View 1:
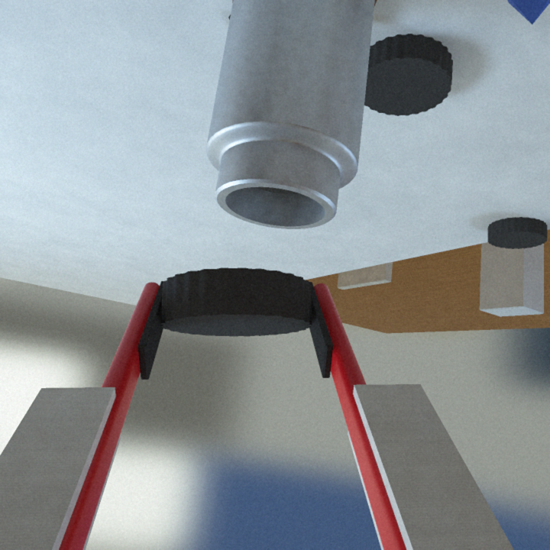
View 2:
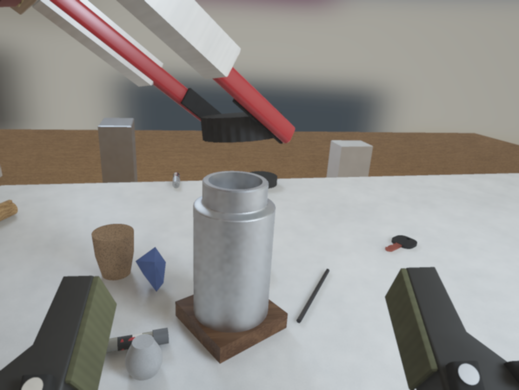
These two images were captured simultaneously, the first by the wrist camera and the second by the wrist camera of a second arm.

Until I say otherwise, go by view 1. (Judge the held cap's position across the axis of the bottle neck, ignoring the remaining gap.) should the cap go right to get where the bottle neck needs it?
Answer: yes

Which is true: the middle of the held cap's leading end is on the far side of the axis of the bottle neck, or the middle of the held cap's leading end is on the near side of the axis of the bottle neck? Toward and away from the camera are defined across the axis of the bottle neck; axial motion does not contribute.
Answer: near side

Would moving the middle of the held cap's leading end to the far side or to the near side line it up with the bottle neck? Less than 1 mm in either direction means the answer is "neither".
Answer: far side

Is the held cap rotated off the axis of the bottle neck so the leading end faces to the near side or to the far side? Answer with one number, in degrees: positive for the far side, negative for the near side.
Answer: 2

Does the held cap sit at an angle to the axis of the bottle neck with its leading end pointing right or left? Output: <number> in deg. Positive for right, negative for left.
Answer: -8

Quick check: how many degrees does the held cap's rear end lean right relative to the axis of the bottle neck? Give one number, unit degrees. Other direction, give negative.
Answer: 8

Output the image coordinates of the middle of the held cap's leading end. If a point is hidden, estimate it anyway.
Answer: [237, 287]

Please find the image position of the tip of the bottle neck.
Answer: [275, 208]

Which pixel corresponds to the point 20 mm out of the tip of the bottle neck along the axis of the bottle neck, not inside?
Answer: [267, 263]

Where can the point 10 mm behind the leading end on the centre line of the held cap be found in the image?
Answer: [237, 317]

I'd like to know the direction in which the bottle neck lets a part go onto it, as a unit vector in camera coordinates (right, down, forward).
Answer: [0.13, -0.96, 0.23]

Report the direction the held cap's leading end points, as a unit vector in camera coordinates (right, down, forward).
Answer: [-0.01, -0.97, 0.25]

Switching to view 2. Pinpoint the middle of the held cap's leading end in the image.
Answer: [243, 136]

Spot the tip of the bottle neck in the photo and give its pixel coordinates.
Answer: [235, 180]

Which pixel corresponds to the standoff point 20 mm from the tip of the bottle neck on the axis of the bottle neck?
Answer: [236, 149]

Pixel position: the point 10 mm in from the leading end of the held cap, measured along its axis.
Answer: [241, 120]

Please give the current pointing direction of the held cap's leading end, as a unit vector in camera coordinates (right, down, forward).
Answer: [0.06, 0.96, 0.26]

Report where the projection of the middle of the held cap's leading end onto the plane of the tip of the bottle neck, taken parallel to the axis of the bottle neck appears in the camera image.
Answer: [241, 184]

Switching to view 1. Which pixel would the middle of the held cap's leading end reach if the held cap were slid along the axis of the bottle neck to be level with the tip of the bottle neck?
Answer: [250, 202]
